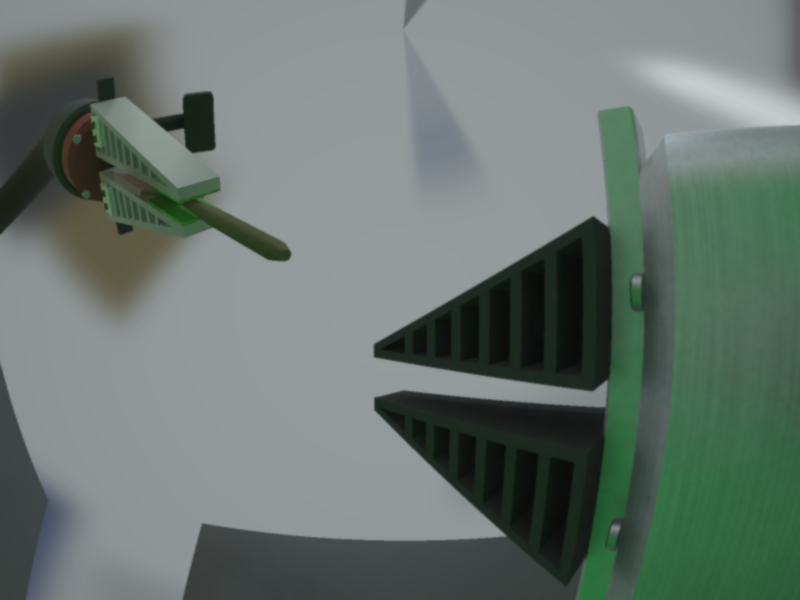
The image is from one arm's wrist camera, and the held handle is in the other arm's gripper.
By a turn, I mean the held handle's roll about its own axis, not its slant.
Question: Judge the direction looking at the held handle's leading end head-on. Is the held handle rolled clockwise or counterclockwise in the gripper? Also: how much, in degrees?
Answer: 18.1 deg clockwise

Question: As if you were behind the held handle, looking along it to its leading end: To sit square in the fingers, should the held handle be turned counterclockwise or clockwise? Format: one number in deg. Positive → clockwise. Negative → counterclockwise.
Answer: 18.1

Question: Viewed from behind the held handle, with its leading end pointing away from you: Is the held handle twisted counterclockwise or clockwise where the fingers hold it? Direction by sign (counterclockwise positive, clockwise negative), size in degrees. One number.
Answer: 18.1

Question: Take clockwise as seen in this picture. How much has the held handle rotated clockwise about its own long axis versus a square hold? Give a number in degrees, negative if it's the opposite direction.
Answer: 18.1
